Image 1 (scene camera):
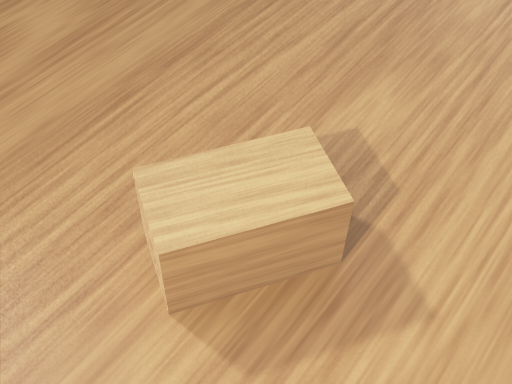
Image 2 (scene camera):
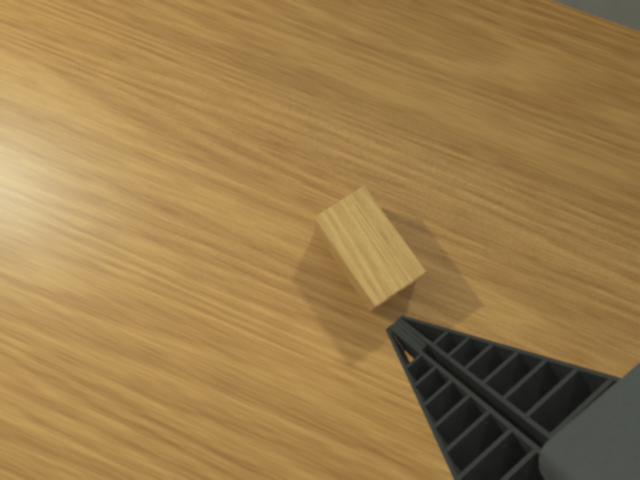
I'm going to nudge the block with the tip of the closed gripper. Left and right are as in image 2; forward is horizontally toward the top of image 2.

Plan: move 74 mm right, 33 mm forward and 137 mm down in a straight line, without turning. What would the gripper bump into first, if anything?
Nothing
